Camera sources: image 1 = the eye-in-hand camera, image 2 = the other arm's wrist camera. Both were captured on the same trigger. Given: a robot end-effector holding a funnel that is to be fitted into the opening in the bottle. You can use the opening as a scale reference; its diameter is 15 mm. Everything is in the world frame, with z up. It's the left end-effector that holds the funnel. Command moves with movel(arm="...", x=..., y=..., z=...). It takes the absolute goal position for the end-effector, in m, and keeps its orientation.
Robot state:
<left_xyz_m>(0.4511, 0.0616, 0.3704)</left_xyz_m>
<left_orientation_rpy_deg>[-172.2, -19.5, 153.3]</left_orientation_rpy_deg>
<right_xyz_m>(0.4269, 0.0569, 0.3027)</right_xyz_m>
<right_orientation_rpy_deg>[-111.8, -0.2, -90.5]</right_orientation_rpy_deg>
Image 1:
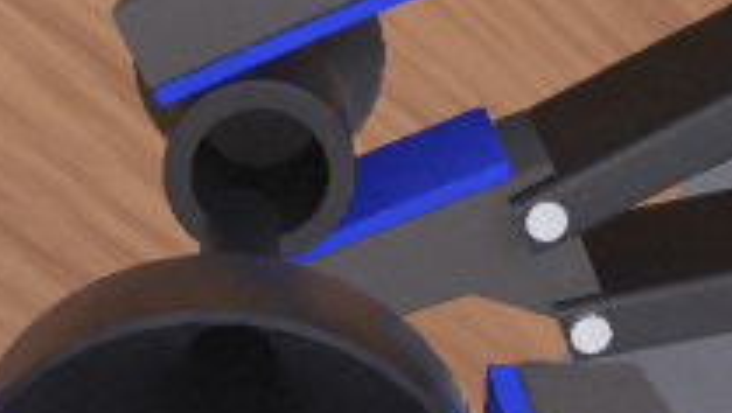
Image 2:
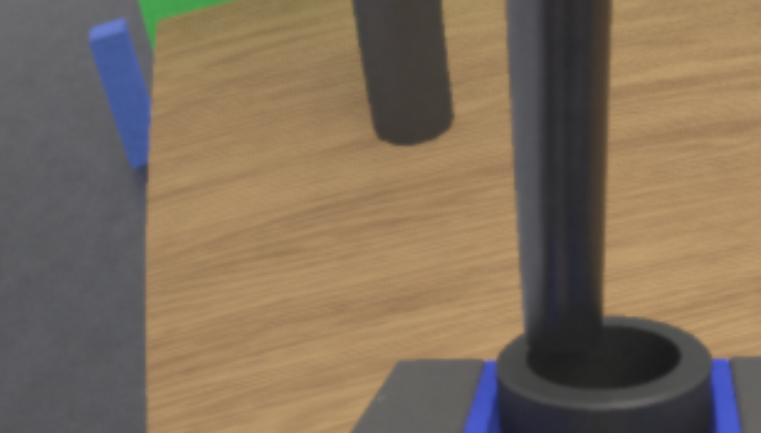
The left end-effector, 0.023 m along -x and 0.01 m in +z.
movel(arm="left", x=0.4281, y=0.0616, z=0.3804)

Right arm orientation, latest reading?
[-111.8, -0.2, -90.5]
